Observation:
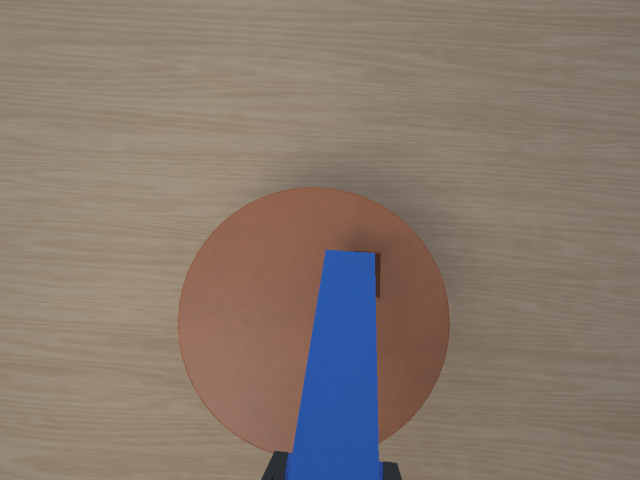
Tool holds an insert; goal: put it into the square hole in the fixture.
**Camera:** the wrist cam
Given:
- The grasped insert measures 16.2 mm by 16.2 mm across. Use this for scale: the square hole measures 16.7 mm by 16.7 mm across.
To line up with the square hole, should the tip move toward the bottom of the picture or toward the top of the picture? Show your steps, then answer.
Tip at [348, 272], square hole at [358, 275]
Gap along the axis ≈ 20.7 mm
Pushed straight in, it lands at [346, 270]
Its miss has a component of 4.7 px toward the top of the picture
Scale that way ≈ 2.66 px/mm
Offset = 4.7 / 2.66 = 1.8 mm
=> down
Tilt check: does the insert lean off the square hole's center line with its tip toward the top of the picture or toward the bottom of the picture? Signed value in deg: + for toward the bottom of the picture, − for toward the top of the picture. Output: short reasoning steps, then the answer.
Tip at [348, 272]
50 mm back along its center line: [341, 372]
If it were straight, that would be at [358, 280]
The difference has a component of 95.3 px toward the bottom of the picture
At about 4.1 px/mm, that's 95.3 / 4.1 = 23.2 mm
Its back end leans asin(23.2 / 50) = 28° that way, so its tip points toward the top of the picture
=> -28
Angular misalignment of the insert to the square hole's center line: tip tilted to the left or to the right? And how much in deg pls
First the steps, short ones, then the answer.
Tip at [348, 272]
50 mm back along its center line: [341, 372]
If it were straight, that would be at [358, 280]
The difference has a component of 16.1 px to the left
At about 4.08 px/mm, that's 16.1 / 4.08 = 3.9 mm
Its back end leans asin(3.9 / 50) = 4° that way, so its tip points to the right
=> 4° right
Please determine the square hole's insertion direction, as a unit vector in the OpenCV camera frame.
[0.01, 0.03, 1.00]
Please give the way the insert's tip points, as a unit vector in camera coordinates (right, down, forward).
[0.09, -0.44, 0.89]
